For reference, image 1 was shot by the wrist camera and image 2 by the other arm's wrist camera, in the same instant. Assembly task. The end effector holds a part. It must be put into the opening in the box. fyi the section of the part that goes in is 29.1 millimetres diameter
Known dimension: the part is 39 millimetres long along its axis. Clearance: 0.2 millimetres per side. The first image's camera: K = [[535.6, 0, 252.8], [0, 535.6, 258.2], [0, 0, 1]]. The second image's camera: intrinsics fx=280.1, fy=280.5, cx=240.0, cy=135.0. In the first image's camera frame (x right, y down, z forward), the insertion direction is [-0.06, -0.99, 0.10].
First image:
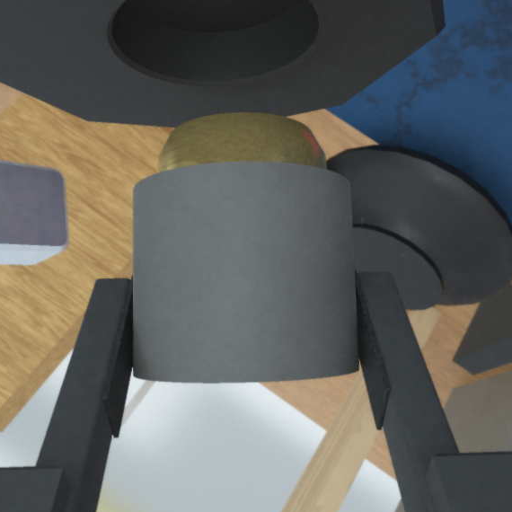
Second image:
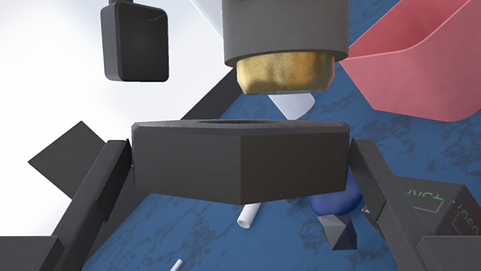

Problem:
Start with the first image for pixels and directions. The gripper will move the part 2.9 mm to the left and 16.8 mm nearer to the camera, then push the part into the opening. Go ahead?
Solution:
Yes. It's already straight, so go ahead.
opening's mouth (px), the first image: (217, 41)
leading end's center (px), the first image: (241, 140)
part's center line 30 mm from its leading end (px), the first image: (245, 313)
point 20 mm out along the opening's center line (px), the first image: (224, 176)
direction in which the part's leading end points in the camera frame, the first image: [-0.03, -0.99, 0.12]
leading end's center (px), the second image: (284, 92)
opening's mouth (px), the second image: (240, 121)
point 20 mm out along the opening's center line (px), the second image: (240, 63)
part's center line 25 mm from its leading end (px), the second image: (283, 8)
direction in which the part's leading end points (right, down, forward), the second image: [0.04, 0.99, 0.10]
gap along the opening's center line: 9.2 mm
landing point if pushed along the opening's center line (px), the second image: (284, 122)
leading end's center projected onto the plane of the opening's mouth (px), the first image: (237, 89)
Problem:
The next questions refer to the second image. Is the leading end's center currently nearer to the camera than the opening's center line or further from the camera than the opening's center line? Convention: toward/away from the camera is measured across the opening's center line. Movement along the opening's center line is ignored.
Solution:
nearer
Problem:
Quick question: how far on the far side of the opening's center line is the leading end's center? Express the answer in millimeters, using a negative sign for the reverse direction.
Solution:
-9.3
